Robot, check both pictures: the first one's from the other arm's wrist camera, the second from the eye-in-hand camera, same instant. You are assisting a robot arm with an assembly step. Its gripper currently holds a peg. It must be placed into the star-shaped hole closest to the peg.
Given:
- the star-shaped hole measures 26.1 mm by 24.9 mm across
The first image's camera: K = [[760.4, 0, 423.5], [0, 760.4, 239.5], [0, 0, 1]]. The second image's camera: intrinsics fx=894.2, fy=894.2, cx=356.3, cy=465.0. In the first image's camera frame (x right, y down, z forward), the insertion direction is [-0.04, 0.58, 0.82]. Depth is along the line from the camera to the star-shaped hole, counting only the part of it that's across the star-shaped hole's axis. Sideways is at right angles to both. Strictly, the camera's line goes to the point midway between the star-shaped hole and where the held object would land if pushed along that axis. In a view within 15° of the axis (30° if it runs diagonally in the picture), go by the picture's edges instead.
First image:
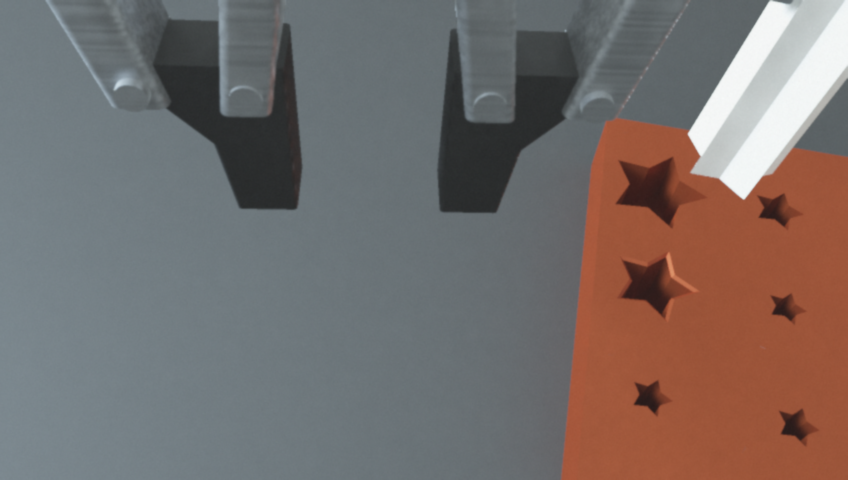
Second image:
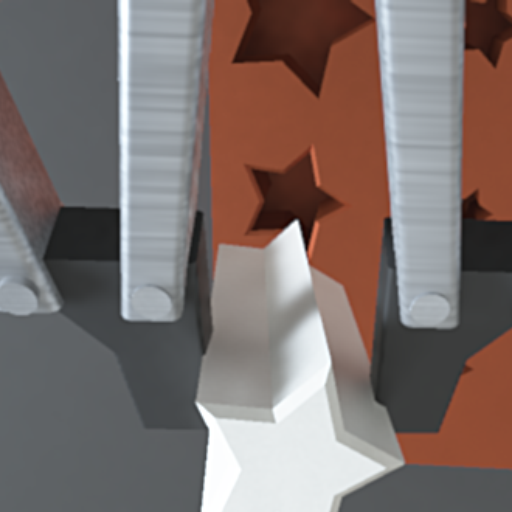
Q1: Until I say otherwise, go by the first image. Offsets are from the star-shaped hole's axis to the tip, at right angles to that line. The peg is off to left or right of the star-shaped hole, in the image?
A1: Right
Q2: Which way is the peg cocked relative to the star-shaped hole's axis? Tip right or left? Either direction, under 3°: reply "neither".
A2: Left
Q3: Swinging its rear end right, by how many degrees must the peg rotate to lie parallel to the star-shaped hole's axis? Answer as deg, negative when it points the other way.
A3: -5
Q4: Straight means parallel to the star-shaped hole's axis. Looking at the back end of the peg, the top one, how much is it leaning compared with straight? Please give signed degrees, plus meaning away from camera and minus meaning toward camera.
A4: +5°
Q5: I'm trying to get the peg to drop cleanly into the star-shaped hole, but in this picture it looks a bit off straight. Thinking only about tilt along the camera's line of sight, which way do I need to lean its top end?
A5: Toward the camera
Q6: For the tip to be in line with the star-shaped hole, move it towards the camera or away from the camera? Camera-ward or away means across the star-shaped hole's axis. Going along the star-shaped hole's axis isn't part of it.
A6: Away
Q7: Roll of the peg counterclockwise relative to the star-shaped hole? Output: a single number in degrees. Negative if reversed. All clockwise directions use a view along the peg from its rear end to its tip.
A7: +1
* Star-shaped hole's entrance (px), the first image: (654, 283)
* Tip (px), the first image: (724, 165)
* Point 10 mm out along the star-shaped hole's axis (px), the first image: (662, 267)
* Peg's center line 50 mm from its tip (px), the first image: (827, 18)
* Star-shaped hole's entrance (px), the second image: (292, 203)
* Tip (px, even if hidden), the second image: (275, 283)
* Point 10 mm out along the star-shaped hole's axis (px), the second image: (289, 212)
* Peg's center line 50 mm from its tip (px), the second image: (283, 370)
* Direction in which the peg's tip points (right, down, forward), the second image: [-0.11, -0.44, 0.89]
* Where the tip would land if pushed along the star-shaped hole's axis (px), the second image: (297, 208)
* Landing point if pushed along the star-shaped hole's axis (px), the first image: (658, 286)
